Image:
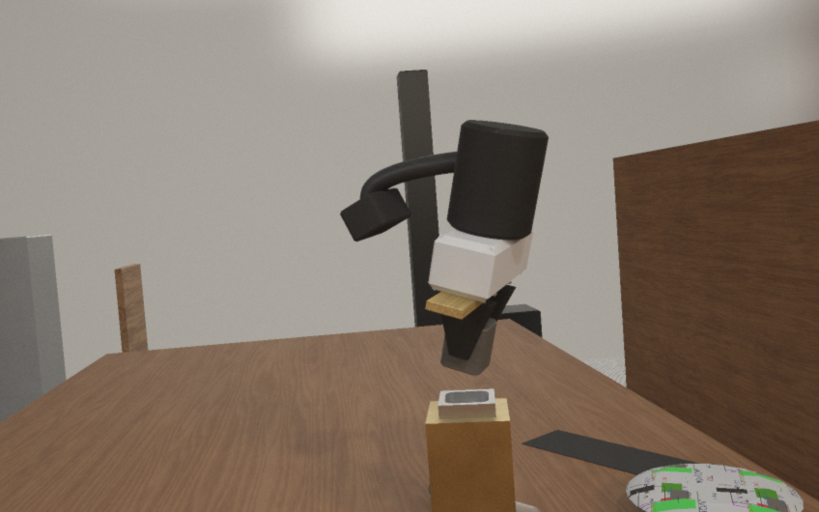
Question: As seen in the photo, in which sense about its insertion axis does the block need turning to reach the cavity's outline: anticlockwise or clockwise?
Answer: anticlockwise

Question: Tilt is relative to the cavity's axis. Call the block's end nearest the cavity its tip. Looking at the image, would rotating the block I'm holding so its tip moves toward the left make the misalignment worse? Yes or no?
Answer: Yes

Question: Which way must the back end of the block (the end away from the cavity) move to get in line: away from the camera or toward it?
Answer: Away from the camera

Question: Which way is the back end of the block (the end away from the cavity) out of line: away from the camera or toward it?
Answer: Toward it
